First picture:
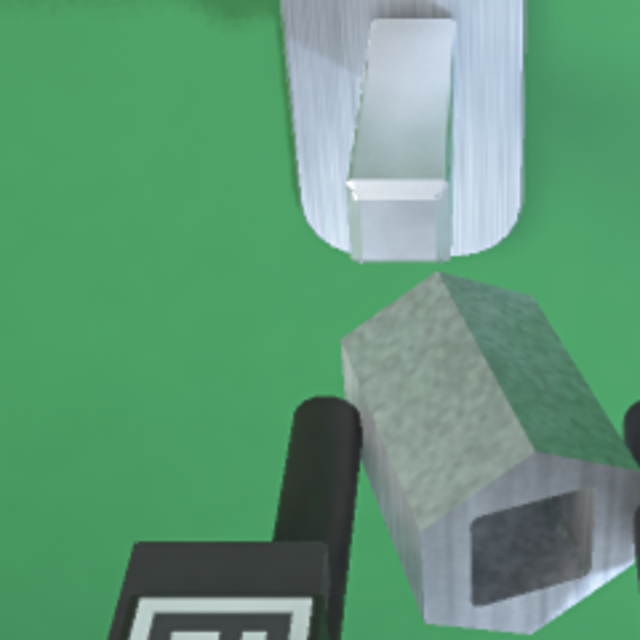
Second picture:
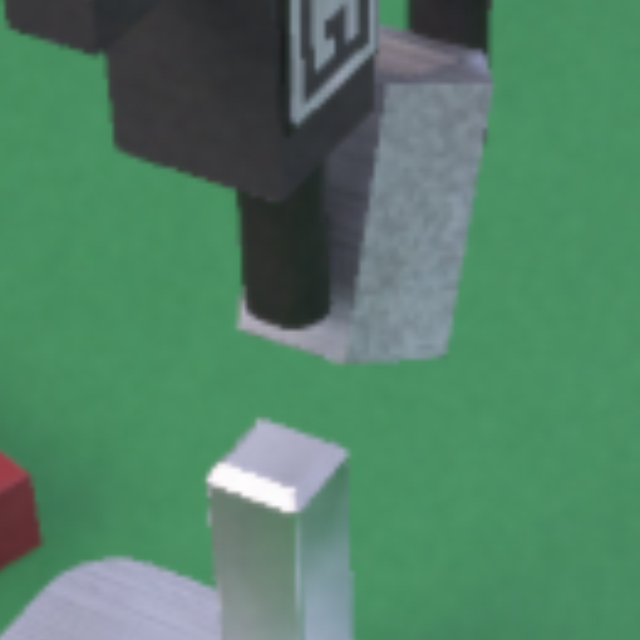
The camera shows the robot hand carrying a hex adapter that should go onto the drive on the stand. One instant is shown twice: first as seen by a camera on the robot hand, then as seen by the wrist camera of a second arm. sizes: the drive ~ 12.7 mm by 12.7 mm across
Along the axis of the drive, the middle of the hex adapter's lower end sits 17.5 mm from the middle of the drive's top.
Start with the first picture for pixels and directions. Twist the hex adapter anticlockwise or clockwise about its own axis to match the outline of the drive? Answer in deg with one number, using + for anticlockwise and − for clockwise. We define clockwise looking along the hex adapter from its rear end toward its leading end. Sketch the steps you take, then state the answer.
Across its leading end, its midline runs from (343, 382) to (531, 338)
Matched to the drive, that would run from (343, 382) to (531, 338)
So it's rolled about 0°
Final answer: 0
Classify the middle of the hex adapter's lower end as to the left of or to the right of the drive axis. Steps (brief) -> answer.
Leading end at (439, 360), drive at (398, 230)
Gap along the axis ≈ 17.5 mm
Pushed straight on, it lands at (443, 268)
Its miss has a component of 47.6 px to the right
Scale that way ≈ 8.0 px/mm
Offset = 47.6 / 8.0 = 6.0 mm
Final answer: right
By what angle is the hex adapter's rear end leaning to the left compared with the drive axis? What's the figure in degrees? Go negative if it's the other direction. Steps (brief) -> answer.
Leading end at (439, 360)
30 mm back along its center line: (532, 547)
If it were straight, that would be at (429, 562)
The difference has a component of 102.2 px to the right
At about 10.12 px/mm, that's 102.2 / 10.12 = 10.1 mm
Its rear end leans asin(10.1 / 30) = 20° that way, so its leading end points to the left
Final answer: -20
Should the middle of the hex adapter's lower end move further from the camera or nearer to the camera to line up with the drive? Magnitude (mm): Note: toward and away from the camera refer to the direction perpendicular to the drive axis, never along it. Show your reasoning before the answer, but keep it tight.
The first picture: leading end at (439, 360), drive at (398, 230)
The second picture: leading end at (340, 322), drive at (277, 453)
Let g be the gap along the axis, d the offset away from the first picture's camera, and s the offset to the right in the first picture
s ≈ 6.0 mm
In the first picture it looks 14.6 mm out along the axis: 0.59 g + 0.81 d - 0.02 s = 14.6
In the second picture it looks 14.2 mm out along the axis: 0.76 g - 0.4 d + 0.52 s = 14.2
Solving: g = 17.5 mm, d = 5.5 mm
Final answer: nearer, 5.5 mm
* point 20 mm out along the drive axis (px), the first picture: (388, 334)
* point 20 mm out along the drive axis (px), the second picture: (269, 315)
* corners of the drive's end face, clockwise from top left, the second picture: (261, 414), (338, 442), (293, 494), (215, 465)
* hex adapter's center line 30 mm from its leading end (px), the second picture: (381, 53)
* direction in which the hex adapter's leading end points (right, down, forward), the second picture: [-0.16, 0.85, 0.50]
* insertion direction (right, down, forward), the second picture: [-0.01, 0.67, 0.75]
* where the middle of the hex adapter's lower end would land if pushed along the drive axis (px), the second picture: (343, 443)
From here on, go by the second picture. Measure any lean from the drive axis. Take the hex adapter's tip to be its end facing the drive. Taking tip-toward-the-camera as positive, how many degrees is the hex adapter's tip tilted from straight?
17 degrees
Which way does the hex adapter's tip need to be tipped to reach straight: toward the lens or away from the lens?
Away from the lens, by 17°.
